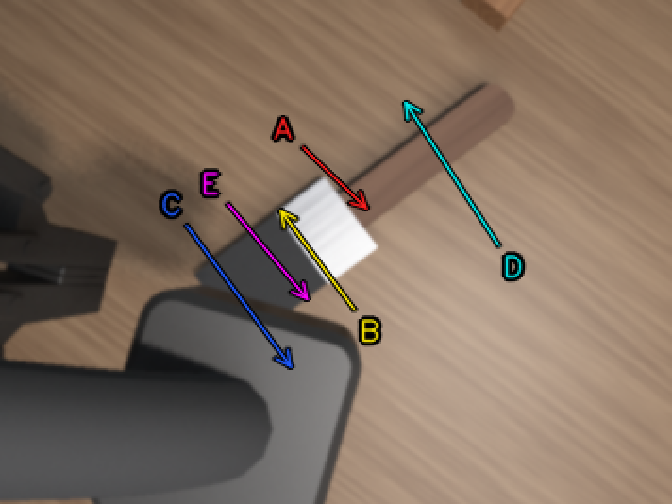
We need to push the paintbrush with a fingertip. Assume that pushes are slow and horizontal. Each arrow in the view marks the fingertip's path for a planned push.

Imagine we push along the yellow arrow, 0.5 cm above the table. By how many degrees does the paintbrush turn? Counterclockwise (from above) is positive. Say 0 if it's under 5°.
-34

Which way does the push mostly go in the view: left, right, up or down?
up

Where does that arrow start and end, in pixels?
From (354, 309) to (281, 211)
